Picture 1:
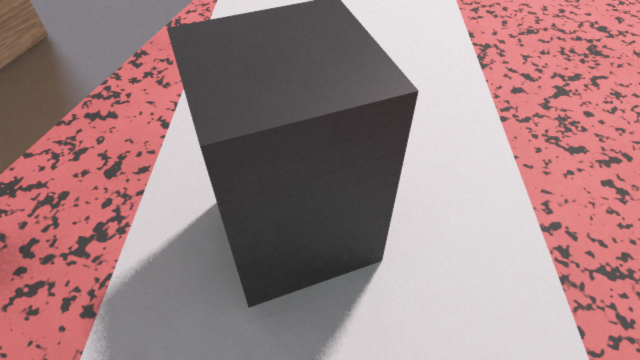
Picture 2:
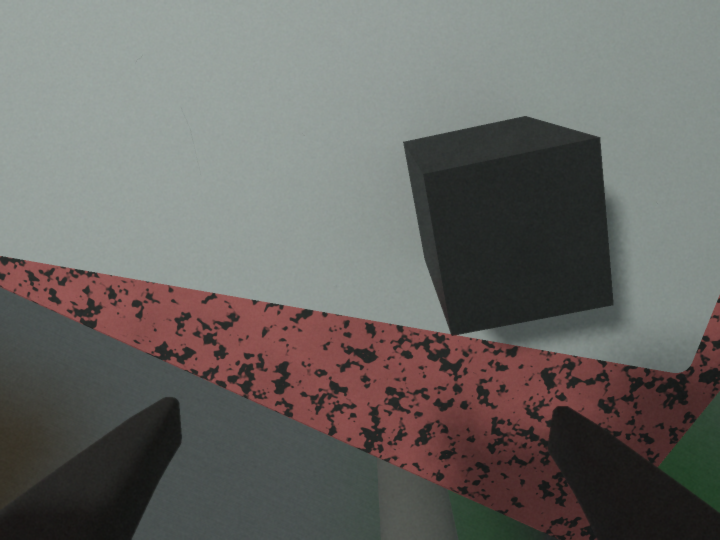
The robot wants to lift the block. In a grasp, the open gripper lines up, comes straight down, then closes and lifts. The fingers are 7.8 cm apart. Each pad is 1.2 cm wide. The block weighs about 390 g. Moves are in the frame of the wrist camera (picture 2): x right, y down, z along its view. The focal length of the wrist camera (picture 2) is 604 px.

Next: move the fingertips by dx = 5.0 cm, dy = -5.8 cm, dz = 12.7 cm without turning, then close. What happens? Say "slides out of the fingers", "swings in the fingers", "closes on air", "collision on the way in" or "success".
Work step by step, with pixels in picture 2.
Open fingertips: (388, 207) and (572, 212)
Their height above the table: 7.3 cm
Way in: a finger hits the block at (596, 240).
Answer: collision on the way in

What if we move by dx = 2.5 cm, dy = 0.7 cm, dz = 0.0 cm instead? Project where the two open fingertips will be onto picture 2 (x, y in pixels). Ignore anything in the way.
(297, 453) and (666, 461)

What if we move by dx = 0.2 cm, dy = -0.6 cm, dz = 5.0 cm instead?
(238, 357) and (503, 363)
